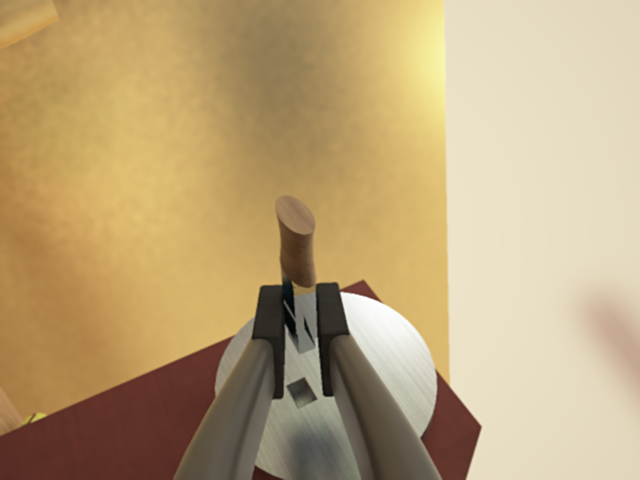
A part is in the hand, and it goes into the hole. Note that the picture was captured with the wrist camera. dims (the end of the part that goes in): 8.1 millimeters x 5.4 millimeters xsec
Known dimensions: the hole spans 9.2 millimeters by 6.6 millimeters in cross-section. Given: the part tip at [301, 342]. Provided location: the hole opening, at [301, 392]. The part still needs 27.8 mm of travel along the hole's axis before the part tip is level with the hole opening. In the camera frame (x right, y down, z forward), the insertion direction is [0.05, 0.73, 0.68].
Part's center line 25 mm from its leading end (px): [298, 285]
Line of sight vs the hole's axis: 32°
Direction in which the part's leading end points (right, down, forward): [0.01, 0.74, 0.67]
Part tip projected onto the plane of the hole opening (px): [308, 391]
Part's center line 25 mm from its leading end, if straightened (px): [294, 286]
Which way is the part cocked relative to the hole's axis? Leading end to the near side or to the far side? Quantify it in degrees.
Near side, 1°
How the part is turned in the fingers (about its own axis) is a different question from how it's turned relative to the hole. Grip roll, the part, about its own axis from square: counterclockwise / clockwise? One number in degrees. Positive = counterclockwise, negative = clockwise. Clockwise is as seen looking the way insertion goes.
+23
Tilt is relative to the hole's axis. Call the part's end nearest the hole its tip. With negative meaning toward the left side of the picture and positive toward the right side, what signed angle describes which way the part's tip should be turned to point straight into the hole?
+2°
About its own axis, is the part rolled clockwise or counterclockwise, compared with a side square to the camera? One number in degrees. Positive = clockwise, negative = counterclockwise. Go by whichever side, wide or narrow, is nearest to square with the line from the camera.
-22
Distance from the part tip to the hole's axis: 2 mm
